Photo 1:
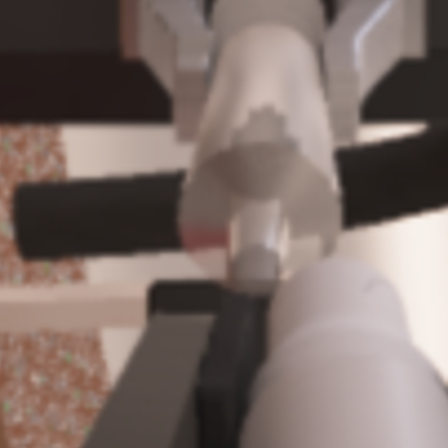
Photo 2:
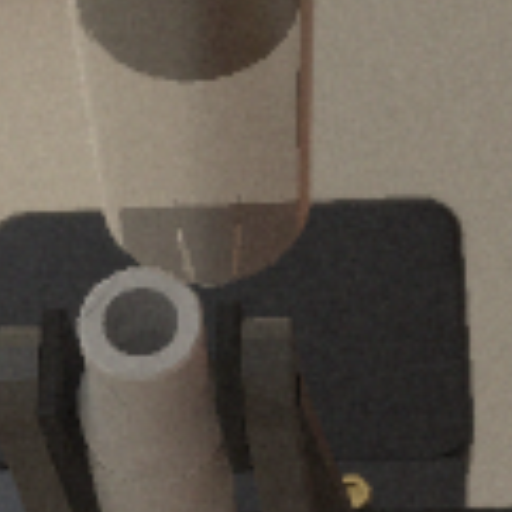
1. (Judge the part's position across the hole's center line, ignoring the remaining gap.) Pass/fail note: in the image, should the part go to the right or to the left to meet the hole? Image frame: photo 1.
To the right
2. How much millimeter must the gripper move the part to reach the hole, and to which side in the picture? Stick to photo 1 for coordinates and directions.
6.6 mm to the right
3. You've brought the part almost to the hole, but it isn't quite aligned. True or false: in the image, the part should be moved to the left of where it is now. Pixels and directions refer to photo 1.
False
